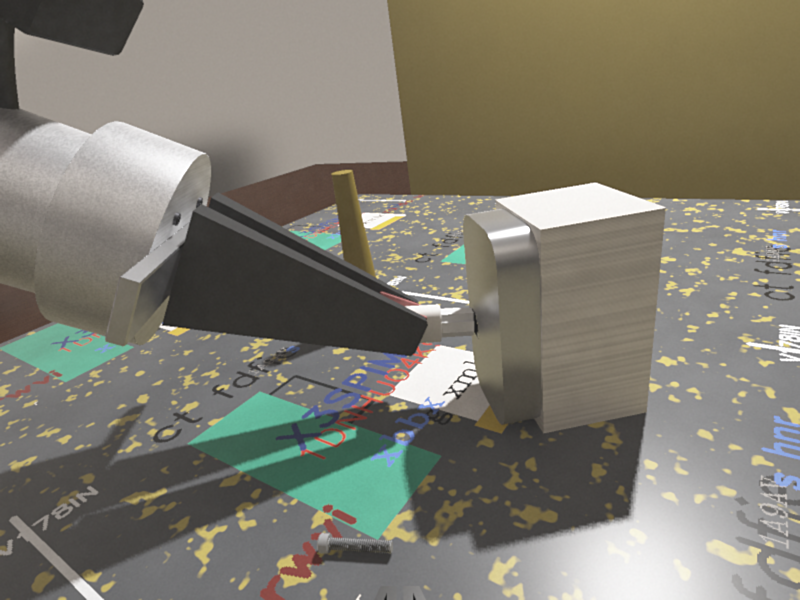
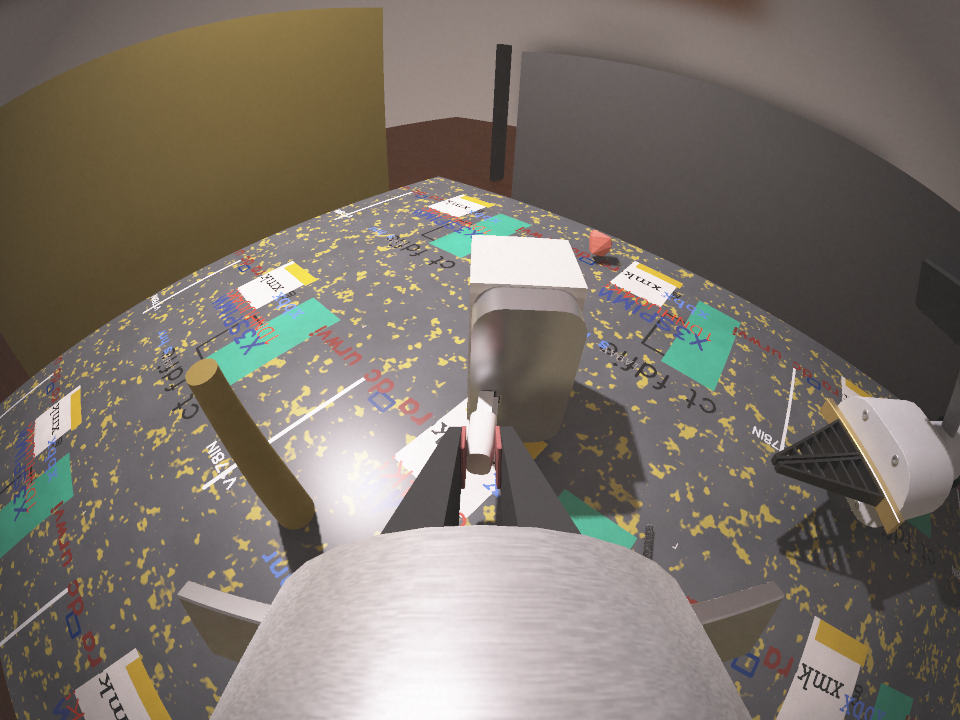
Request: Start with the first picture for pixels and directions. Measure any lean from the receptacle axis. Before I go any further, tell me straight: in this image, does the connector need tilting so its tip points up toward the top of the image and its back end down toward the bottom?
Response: Yes

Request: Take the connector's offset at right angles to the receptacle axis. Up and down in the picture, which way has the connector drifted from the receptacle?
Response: Up

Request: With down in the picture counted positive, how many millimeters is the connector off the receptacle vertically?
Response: -1.2 mm

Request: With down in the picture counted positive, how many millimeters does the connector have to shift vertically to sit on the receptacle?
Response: 1.2 mm

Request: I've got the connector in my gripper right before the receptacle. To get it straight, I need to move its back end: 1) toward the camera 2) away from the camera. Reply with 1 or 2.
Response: 1

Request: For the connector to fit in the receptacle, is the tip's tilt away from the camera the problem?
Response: No
